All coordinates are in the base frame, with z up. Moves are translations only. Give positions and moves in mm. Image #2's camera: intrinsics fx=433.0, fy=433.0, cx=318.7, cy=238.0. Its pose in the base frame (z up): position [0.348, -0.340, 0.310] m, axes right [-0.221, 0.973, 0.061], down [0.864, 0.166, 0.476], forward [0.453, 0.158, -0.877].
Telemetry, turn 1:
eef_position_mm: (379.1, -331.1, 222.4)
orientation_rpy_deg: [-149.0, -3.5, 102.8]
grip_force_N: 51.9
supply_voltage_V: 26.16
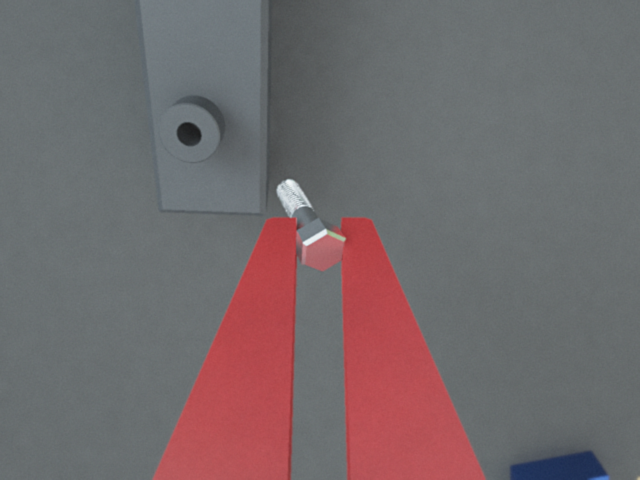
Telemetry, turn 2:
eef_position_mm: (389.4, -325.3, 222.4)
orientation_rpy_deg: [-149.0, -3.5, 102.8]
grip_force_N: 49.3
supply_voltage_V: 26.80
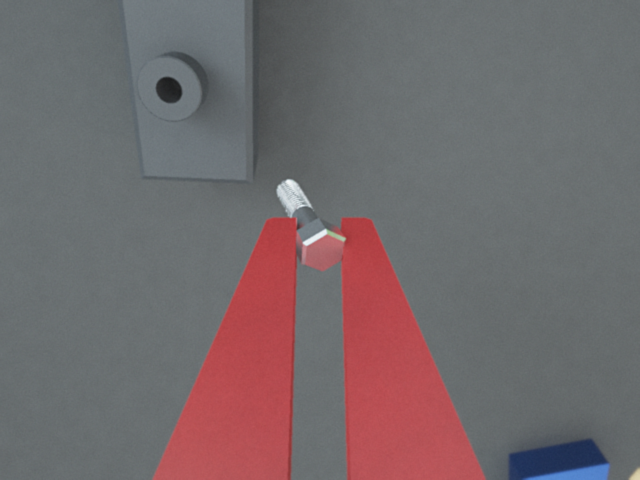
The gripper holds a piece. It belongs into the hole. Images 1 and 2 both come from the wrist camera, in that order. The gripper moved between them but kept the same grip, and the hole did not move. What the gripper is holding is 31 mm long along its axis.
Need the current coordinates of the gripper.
(389.4, -325.3, 222.4)

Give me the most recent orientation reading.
[-149.0, -3.5, 102.8]

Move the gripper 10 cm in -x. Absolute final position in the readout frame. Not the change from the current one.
(289.4, -325.3, 222.4)

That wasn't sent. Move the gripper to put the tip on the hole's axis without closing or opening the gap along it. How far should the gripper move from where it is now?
(-17.0, -33.9, 0.0)
